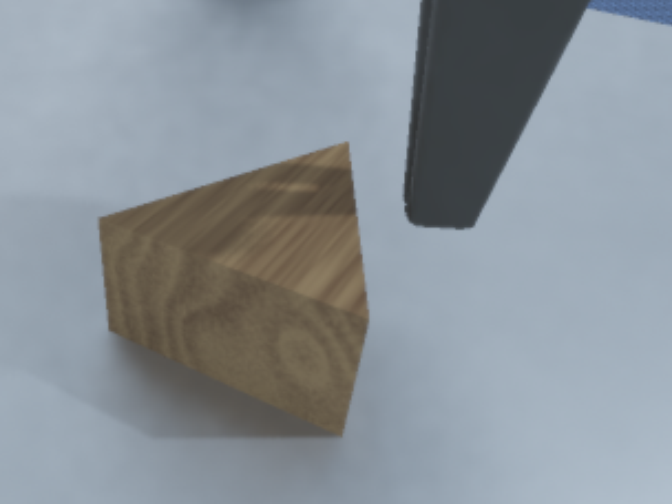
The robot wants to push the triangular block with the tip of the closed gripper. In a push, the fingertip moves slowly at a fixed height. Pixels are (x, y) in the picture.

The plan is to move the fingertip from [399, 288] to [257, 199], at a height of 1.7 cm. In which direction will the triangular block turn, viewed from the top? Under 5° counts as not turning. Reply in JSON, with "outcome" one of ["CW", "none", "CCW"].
{"outcome": "CCW"}

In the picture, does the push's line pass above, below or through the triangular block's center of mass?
Above it

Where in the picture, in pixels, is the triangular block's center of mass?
[265, 274]
